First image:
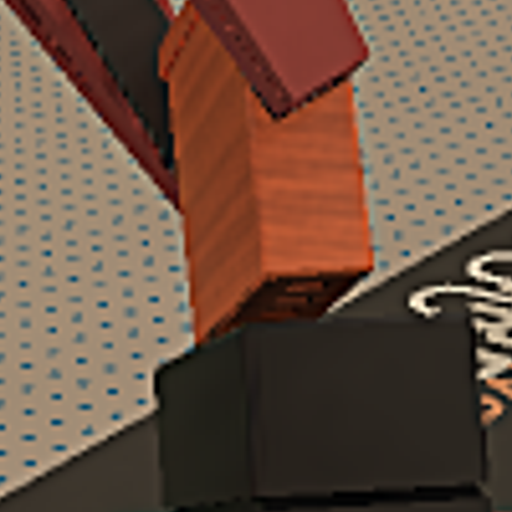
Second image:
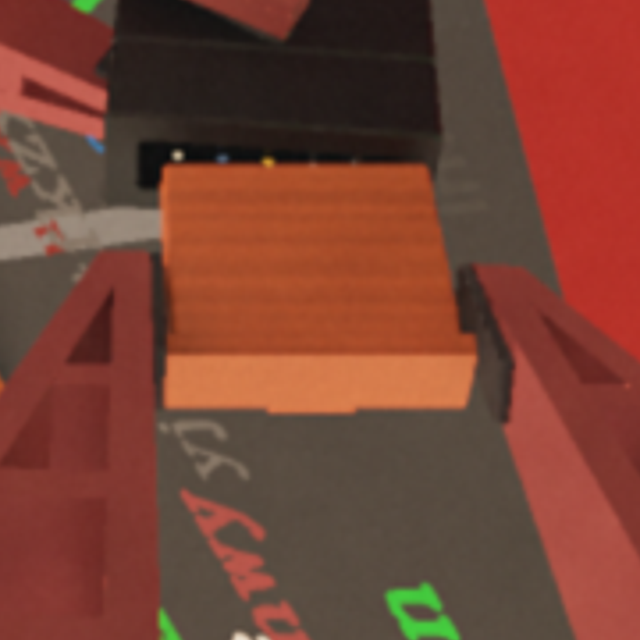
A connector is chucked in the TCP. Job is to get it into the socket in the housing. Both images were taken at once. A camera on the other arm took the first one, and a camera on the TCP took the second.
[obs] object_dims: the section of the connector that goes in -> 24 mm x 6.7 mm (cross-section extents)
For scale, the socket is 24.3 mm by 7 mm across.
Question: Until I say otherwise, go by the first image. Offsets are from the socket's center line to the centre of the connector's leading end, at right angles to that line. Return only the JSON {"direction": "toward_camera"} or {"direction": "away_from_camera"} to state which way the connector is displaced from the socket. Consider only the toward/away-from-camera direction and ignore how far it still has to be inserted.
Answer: {"direction": "away_from_camera"}

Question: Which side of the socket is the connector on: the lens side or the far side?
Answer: the far side

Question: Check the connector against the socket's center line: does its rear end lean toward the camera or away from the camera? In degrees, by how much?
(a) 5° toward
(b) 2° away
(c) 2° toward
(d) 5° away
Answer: d

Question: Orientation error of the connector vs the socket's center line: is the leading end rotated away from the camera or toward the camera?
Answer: toward

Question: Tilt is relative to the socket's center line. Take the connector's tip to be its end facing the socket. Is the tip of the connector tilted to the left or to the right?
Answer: The tip is tilted to the right.

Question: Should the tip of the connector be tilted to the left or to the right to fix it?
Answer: The tip should be tilted to the left.

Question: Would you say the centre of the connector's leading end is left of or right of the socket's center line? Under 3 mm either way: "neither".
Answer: neither

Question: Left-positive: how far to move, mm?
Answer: -1.1 mm
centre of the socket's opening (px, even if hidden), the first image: (299, 341)
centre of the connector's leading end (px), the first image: (279, 314)
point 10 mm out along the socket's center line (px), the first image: (285, 179)
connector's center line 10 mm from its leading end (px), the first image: (261, 157)
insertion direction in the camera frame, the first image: [0.06, 0.98, -0.21]
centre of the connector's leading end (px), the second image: (293, 187)
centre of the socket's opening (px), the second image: (267, 174)
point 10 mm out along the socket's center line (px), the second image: (266, 260)
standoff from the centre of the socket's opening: 1.9 mm
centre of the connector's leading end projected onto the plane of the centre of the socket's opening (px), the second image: (293, 171)
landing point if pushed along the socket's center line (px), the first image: (281, 345)
